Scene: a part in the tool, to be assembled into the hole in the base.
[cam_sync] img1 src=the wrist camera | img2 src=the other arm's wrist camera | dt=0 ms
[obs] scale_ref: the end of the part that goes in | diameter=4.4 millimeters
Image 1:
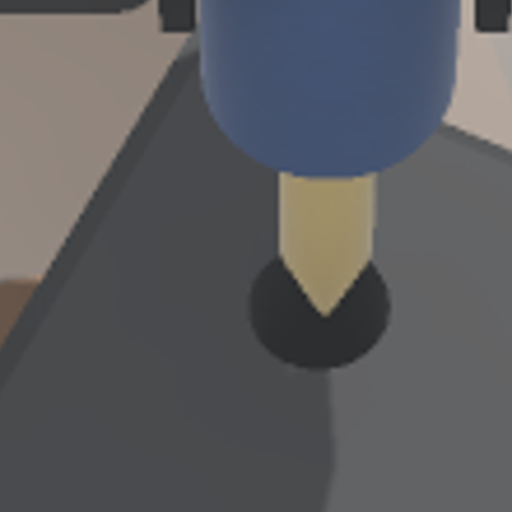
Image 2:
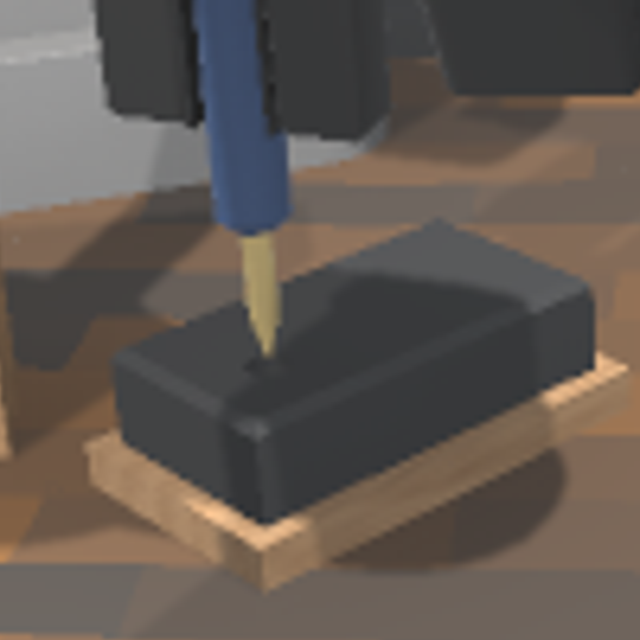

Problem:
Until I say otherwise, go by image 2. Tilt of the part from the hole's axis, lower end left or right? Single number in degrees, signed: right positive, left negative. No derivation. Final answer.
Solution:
1
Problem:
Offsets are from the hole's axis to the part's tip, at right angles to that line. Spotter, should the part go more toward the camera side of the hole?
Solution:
Yes
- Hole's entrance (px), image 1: [319, 306]
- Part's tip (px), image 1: [324, 308]
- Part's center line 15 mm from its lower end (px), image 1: [327, 151]
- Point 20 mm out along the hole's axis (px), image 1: [317, 92]
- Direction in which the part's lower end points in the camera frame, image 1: [-0.01, 0.49, 0.87]
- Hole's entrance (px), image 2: [268, 365]
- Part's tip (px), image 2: [268, 355]
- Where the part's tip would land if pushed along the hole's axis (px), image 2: [269, 362]
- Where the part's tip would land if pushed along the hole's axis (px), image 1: [324, 319]
